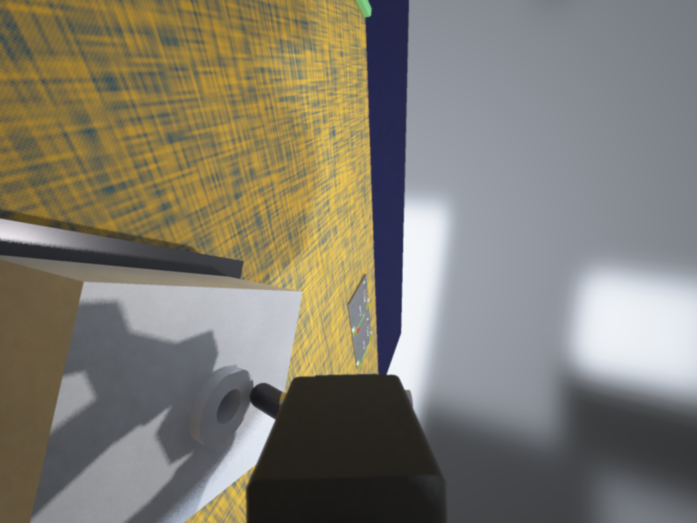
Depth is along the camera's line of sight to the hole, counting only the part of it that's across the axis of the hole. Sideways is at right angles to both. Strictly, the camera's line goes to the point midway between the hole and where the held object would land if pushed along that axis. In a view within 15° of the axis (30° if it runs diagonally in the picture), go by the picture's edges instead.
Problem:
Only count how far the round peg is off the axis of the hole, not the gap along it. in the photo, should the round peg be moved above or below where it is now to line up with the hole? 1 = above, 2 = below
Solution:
2

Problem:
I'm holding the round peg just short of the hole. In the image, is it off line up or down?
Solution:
up

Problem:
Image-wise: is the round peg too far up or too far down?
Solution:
Too far up

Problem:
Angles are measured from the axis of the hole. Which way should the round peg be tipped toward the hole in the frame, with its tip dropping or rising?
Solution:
dropping

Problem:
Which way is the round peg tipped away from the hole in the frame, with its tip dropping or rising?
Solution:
rising

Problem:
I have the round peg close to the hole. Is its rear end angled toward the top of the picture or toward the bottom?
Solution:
Bottom

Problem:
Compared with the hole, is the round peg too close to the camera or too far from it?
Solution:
Too far

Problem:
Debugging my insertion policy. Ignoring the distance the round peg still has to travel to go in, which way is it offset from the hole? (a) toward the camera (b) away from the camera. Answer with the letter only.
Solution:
b

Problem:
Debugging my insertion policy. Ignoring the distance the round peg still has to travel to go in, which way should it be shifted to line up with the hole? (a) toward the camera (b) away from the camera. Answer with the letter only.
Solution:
a
